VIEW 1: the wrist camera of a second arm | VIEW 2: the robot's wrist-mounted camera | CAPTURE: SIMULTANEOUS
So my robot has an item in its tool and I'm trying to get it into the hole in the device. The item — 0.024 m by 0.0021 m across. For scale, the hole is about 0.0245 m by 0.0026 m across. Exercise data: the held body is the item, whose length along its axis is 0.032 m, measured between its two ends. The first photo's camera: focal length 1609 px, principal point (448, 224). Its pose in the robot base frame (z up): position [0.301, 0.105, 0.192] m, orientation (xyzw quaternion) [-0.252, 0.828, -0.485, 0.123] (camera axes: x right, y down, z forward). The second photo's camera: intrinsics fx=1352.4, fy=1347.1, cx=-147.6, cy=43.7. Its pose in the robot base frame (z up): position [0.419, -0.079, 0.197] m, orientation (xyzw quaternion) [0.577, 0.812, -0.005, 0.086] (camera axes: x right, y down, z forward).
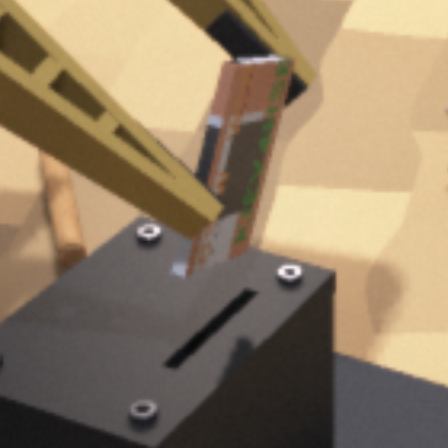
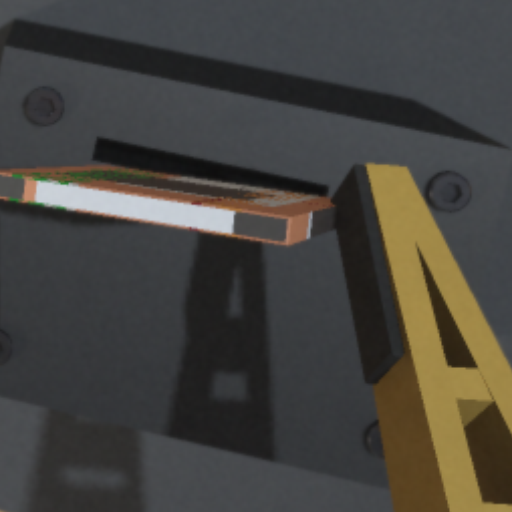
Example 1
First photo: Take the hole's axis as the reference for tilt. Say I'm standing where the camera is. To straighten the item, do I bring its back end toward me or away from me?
Toward
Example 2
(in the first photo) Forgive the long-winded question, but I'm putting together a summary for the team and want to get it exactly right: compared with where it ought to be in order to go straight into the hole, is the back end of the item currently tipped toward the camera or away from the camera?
Away
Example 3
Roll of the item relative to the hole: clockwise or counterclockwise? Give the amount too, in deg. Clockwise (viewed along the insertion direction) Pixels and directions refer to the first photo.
Counterclockwise, 6°
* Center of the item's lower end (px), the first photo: (210, 262)
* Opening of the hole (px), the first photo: (212, 327)
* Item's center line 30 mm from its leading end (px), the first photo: (257, 72)
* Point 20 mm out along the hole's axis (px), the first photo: (207, 215)
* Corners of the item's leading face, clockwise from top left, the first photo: (171, 274), (235, 248), (246, 252), (184, 278)
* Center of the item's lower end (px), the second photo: (223, 193)
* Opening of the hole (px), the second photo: (209, 172)
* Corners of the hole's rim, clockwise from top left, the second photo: (97, 136), (329, 185), (323, 209), (91, 160)
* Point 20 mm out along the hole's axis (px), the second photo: (234, 213)
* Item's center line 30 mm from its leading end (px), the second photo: (135, 204)
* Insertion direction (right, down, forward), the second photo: [0.14, -0.09, 0.99]
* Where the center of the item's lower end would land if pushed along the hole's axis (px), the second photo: (209, 170)
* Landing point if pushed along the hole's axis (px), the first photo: (213, 327)
